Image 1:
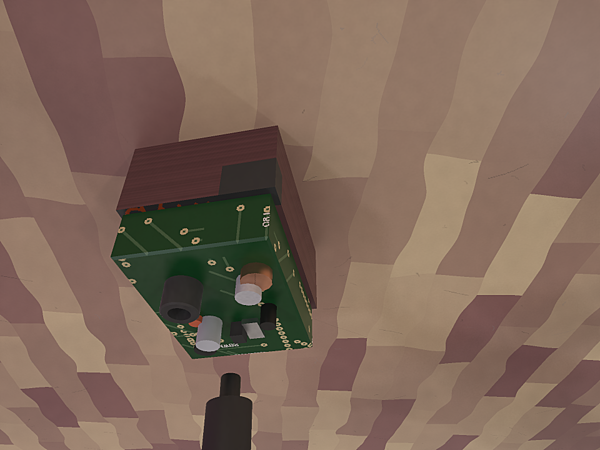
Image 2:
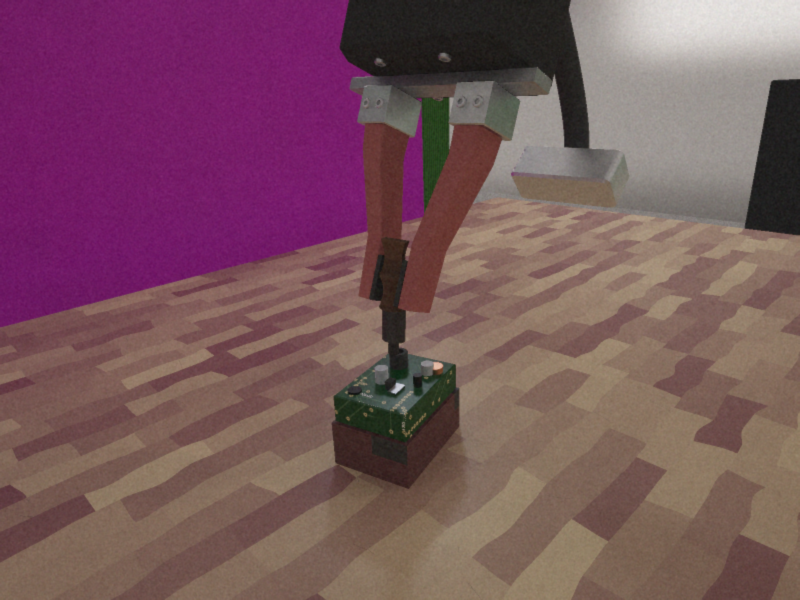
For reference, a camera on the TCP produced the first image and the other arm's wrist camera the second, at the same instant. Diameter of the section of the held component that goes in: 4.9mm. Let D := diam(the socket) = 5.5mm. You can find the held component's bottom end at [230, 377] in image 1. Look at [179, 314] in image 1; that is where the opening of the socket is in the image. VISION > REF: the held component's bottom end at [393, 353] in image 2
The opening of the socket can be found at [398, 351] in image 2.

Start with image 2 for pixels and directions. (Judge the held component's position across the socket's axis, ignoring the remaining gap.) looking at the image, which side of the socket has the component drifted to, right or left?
left
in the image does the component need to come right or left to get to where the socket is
right
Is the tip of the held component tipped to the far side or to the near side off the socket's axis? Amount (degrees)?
near side, 1 degree
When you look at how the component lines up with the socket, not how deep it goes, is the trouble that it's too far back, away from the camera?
No
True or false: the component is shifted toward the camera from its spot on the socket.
True
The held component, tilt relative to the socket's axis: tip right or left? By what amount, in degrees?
left, 3 degrees
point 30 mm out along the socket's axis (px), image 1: [156, 446]
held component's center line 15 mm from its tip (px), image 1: [227, 438]
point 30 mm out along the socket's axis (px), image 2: [395, 294]
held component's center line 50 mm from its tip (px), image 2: [395, 247]
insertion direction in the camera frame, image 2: [0.03, 0.94, 0.35]
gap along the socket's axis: 9 mm
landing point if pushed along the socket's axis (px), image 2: [394, 369]
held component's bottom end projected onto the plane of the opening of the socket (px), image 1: [233, 345]
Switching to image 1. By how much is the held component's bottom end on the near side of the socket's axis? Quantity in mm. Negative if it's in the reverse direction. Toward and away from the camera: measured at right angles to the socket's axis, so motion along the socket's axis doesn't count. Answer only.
-13
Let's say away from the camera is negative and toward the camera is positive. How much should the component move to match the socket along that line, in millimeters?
+13 mm
